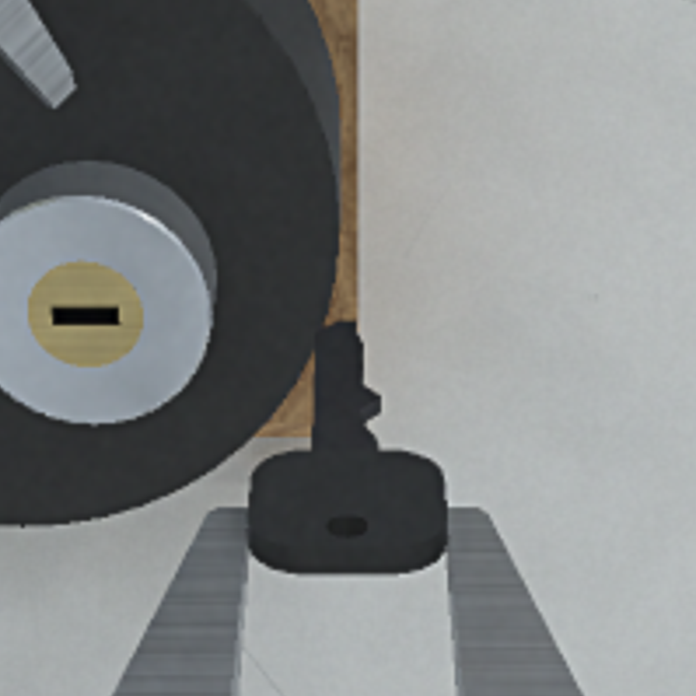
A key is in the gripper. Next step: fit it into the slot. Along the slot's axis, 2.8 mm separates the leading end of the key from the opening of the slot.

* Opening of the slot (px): (85, 315)
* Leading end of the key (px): (347, 328)
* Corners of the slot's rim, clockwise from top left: (50, 305), (118, 305), (120, 325), (52, 325)
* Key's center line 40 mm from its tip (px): (347, 509)
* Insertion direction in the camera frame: [0.00, -0.51, 0.86]
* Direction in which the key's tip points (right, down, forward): [0.00, -0.51, 0.86]
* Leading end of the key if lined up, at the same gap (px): (82, 325)
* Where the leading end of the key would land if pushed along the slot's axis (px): (347, 317)
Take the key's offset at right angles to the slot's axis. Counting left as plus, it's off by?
-29.2 mm
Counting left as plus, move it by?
29.2 mm
